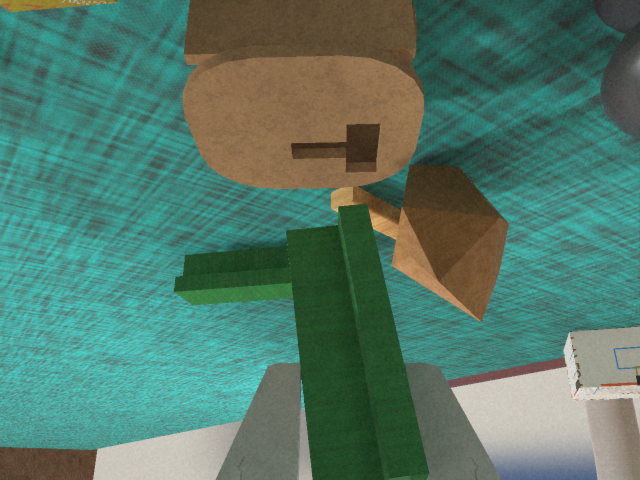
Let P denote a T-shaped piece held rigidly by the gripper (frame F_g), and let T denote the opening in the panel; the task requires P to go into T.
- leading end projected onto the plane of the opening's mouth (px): (325, 181)
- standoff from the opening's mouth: 16 mm
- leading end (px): (326, 233)
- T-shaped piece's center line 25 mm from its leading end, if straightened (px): (326, 328)
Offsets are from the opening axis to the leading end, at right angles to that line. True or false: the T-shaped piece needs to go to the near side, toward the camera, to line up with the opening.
True
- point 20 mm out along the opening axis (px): (336, 224)
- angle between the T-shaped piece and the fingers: 10 degrees
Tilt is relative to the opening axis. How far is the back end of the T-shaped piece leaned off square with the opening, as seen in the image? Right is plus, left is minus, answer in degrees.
7°
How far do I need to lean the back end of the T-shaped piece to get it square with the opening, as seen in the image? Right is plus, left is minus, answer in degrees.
-7°
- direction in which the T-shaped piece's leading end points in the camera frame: [-0.12, -0.78, 0.61]
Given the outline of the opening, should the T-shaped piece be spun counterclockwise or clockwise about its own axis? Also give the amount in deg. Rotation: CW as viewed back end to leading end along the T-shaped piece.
counterclockwise, 2 degrees
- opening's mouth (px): (335, 150)
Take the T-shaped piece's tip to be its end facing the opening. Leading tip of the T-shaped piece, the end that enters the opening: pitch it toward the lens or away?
Toward the lens
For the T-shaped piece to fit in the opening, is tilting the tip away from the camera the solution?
No
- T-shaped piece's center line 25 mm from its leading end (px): (339, 317)
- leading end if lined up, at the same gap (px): (336, 207)
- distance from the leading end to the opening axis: 15 mm
